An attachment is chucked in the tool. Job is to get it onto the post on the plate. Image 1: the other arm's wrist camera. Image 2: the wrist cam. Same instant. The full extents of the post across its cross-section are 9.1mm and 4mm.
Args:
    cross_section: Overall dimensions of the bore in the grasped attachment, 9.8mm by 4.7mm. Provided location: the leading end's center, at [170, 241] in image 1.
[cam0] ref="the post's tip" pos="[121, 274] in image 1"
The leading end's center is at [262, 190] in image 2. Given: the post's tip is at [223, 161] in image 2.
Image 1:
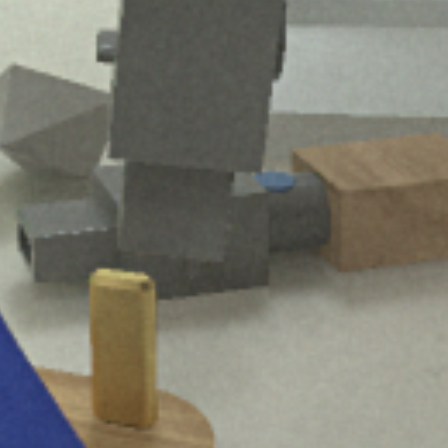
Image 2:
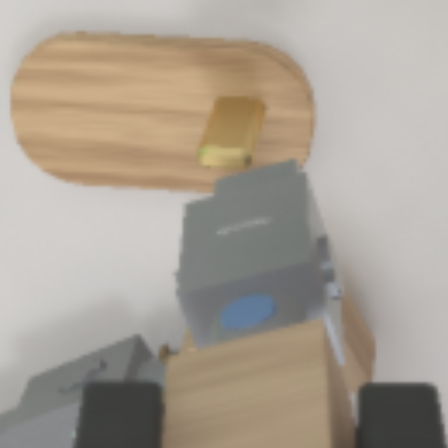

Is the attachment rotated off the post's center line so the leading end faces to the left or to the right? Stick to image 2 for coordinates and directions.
left

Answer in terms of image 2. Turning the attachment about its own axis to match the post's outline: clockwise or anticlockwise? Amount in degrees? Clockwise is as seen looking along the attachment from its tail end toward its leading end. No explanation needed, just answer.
clockwise, 17°

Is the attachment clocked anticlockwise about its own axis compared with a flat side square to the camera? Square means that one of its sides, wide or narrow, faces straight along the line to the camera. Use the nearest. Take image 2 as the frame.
yes
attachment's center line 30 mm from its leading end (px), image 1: [194, 22]
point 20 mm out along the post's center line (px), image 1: [118, 132]
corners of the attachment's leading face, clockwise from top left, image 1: [118, 221], [220, 232], [224, 263], [117, 251]
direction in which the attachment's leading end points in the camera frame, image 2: [0.01, -0.50, 0.87]
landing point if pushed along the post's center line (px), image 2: [267, 172]
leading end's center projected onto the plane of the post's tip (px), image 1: [170, 287]

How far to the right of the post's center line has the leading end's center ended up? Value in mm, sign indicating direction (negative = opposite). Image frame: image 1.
6.4

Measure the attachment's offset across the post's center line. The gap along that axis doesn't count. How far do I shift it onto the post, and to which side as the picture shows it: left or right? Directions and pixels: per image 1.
6.4 mm to the left

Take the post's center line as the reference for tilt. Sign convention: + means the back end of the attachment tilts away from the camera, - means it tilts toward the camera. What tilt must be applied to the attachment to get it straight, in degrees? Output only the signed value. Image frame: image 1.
+2

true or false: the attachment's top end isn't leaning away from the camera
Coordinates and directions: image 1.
true
